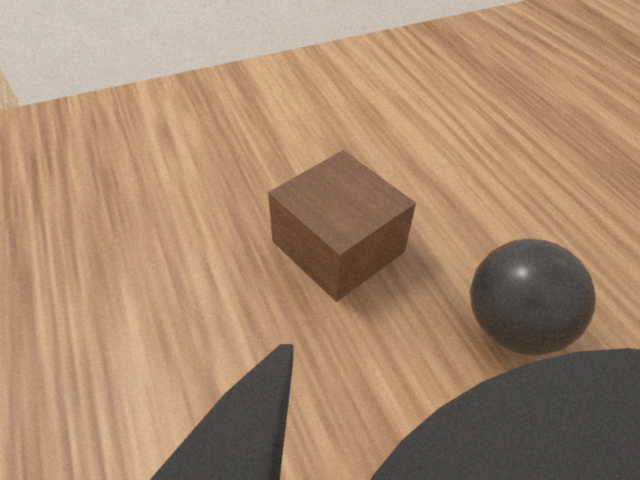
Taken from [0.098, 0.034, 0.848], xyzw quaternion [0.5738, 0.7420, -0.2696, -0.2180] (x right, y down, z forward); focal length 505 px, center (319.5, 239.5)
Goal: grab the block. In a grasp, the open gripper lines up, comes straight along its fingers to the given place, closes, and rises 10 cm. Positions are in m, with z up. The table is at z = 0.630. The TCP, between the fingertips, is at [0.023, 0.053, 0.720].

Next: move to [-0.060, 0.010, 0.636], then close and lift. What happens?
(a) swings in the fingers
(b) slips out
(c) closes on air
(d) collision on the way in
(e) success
b
